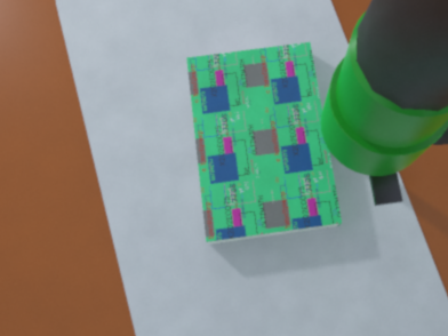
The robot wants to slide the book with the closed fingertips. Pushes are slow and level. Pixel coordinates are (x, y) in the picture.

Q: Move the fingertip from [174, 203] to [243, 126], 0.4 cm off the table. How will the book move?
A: It slides, and turns clockwise by about 15° (seen from above).
